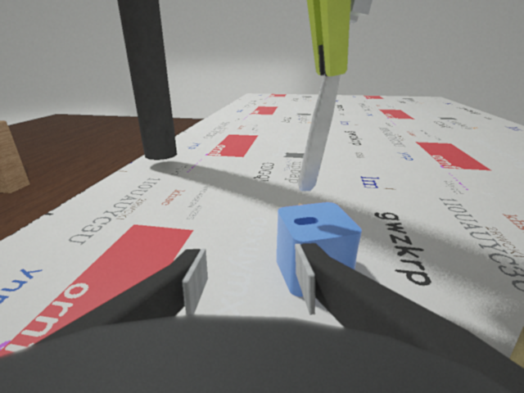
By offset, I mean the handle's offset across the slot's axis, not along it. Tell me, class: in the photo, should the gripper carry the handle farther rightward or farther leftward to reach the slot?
It should carry it farther rightward.
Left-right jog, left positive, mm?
-1.9 mm
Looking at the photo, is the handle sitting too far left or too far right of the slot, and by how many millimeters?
Too far left, 1.9 mm
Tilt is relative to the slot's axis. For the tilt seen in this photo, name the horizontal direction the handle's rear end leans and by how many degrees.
Right, 8°
